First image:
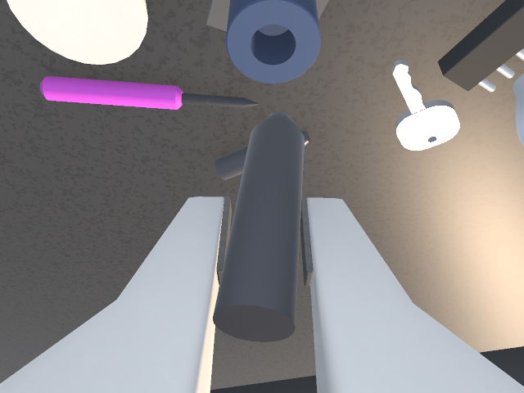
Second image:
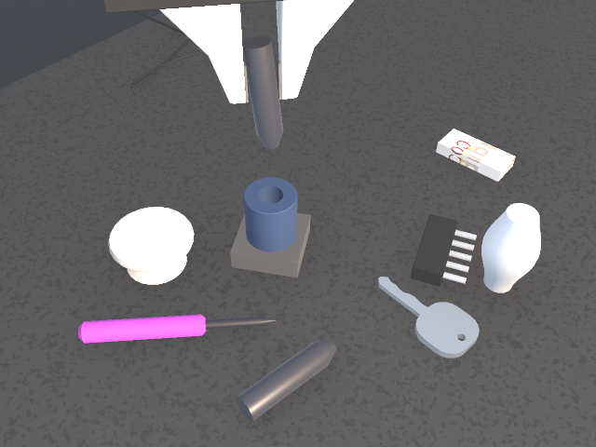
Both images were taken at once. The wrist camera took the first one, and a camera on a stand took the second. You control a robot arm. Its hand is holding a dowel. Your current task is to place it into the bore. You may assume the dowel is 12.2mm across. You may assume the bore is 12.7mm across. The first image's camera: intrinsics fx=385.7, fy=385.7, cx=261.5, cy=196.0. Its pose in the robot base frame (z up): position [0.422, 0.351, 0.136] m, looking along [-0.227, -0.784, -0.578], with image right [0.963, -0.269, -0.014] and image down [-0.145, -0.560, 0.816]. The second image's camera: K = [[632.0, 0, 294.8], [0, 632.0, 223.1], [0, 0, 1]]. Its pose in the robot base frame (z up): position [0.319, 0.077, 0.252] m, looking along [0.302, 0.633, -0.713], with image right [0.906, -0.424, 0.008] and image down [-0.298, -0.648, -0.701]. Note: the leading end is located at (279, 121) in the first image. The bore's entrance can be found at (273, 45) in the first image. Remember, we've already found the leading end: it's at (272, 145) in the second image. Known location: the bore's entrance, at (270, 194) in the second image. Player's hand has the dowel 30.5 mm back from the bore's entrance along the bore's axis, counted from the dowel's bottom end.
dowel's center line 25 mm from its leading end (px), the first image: (269, 200)
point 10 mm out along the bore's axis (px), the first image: (273, 67)
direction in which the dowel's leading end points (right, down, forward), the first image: [0.11, -0.73, 0.68]
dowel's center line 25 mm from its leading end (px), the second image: (264, 97)
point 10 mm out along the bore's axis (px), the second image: (270, 179)
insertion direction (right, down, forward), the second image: [-0.01, 0.70, 0.71]
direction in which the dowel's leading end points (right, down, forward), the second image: [0.11, 0.77, 0.63]
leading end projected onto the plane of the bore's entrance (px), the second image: (273, 194)
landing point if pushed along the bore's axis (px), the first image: (278, 45)
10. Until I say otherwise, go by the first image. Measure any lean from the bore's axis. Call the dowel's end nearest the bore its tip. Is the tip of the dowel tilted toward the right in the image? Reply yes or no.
yes
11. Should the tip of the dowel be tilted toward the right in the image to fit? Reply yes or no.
no
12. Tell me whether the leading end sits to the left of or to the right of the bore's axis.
right
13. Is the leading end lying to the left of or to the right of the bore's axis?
right
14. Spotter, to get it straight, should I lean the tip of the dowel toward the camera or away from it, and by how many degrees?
Toward the camera, 8°
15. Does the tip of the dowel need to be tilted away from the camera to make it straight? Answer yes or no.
no
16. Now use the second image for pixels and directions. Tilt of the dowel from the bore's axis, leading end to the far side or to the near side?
near side
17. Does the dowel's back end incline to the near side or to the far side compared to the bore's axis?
far side
